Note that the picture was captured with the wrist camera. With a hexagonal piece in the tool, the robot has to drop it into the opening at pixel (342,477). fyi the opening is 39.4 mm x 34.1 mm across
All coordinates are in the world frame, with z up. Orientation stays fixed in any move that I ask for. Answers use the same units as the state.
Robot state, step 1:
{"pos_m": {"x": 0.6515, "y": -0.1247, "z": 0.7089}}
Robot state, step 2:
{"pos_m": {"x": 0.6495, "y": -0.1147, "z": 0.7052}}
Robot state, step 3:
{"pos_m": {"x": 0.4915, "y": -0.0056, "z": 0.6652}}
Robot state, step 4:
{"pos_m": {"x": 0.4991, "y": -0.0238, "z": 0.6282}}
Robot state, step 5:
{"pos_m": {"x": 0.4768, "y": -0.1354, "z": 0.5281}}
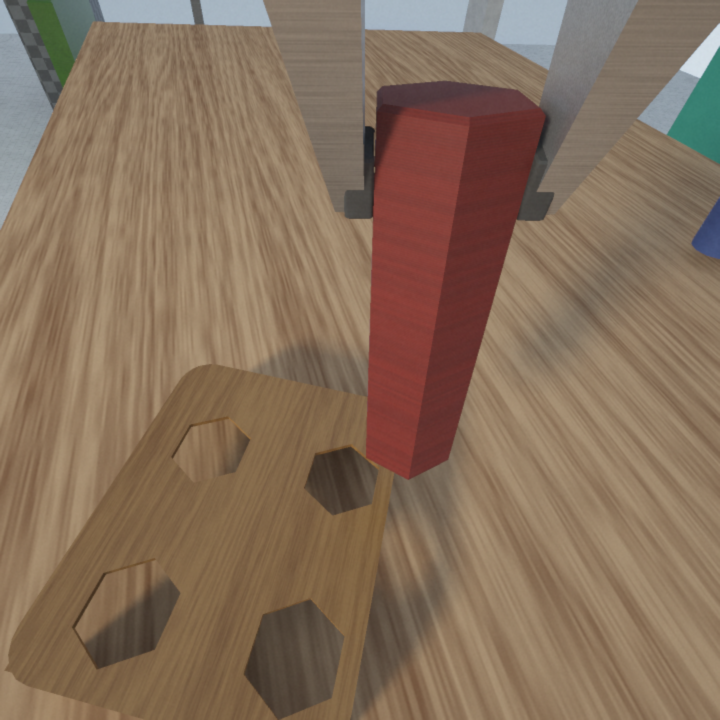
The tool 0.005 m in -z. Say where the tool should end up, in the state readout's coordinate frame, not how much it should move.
{"x": 0.4768, "y": -0.1354, "z": 0.5231}
